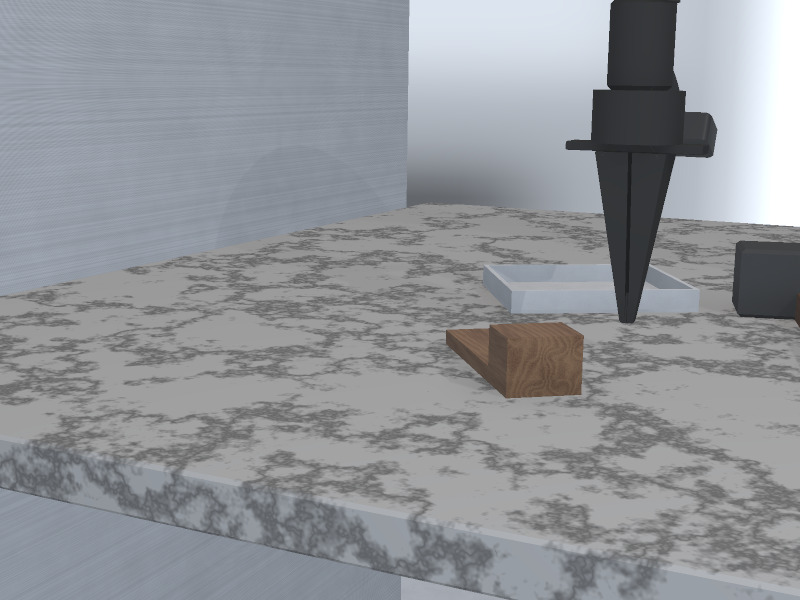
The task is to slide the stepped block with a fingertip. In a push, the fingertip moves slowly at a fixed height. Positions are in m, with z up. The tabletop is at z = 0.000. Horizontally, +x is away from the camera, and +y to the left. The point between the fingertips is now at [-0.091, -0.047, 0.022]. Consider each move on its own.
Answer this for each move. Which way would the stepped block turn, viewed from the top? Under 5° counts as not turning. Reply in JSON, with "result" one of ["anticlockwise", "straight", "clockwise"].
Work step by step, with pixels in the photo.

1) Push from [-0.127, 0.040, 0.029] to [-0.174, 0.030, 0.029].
Center of mass: [518, 356]
Path: [506, 321] to [529, 337]
The line of the push goes through the center of mass.
That leaves almost no lever to turn it.
Answer: {"result": "straight"}

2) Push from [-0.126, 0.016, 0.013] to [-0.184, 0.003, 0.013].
Center of mass: [518, 356]
Path: [541, 345] to [573, 367]
Looking along the push, its line passes 0.024 m left of the center of mass.
Pushing on the left turns it clockwise.
Answer: {"result": "clockwise"}

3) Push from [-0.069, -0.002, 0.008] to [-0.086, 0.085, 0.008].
Center of mass: [518, 356]
Path: [556, 335] to [436, 339]
Looking along the push, its line passes 0.076 m right of the center of mass.
Pushing on the right turns it counterclockwise.
Answer: {"result": "anticlockwise"}
